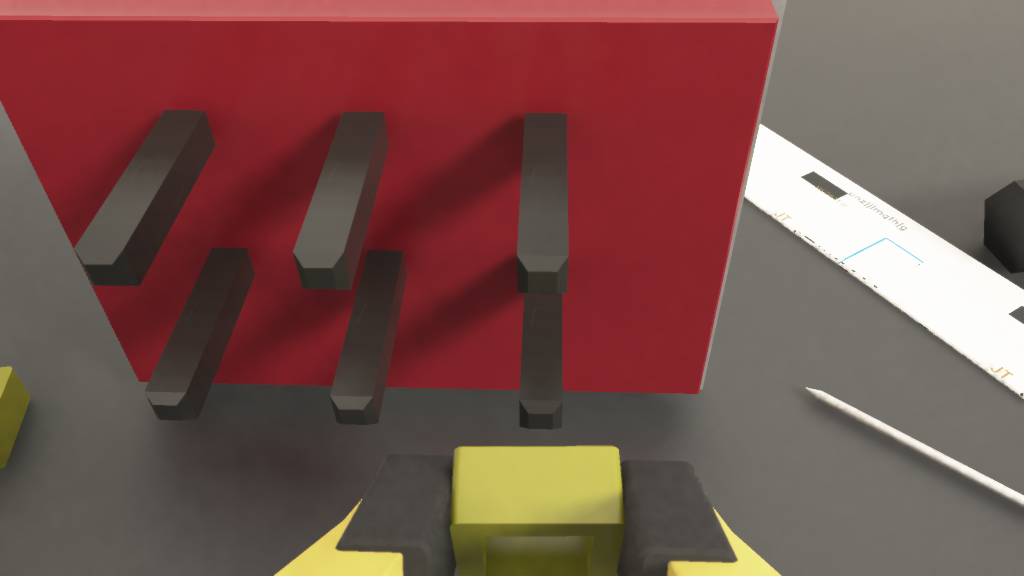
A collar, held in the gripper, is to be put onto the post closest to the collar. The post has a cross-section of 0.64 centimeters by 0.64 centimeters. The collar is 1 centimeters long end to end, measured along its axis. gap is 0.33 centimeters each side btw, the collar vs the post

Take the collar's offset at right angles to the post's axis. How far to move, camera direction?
7 mm away from the camera.
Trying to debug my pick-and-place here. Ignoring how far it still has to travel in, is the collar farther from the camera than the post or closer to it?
Closer
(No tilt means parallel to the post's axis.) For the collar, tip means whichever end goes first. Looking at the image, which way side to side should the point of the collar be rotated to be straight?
Right
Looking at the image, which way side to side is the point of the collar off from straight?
Left
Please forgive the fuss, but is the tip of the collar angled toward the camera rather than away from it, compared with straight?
Yes
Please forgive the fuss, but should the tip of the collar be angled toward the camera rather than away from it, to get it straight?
No
